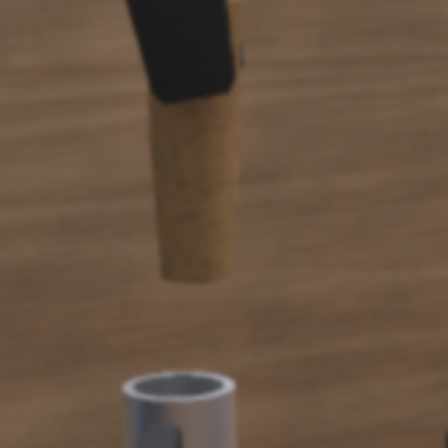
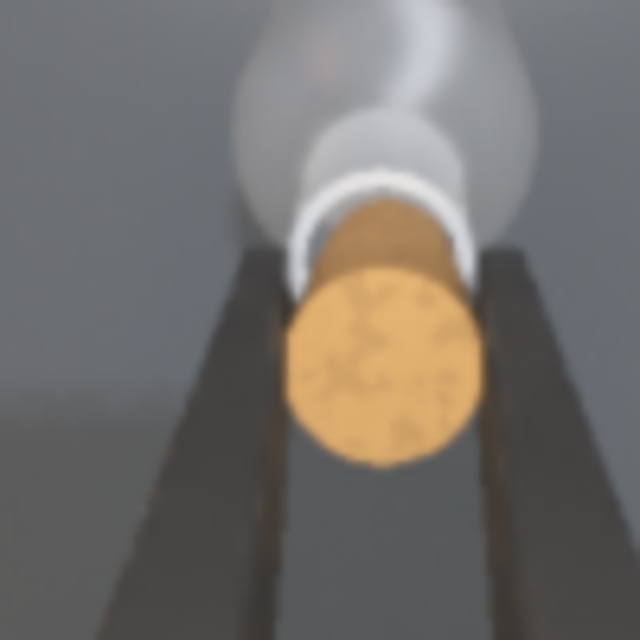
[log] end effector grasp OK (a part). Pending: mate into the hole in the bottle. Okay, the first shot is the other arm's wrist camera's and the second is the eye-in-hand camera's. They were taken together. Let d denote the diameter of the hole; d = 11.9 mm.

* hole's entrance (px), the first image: (178, 386)
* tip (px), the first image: (197, 276)
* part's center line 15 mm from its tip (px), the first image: (195, 158)
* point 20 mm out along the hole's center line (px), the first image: (173, 232)
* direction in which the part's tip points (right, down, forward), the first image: [0.00, 0.96, 0.27]
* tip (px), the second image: (388, 261)
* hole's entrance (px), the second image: (380, 261)
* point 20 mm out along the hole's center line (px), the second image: (379, 316)
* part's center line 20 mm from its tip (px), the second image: (385, 317)
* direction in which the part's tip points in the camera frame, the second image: [0.01, -0.18, 0.98]
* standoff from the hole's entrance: 14.4 mm
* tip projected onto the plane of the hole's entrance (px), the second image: (388, 225)
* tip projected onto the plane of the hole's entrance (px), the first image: (200, 387)
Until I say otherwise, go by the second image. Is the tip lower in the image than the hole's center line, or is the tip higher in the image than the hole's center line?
higher
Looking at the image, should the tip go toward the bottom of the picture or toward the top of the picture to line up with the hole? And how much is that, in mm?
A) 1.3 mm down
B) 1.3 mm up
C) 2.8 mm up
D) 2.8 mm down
D
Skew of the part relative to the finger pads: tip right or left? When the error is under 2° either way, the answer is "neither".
neither
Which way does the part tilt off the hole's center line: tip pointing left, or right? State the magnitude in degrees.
0.3° right
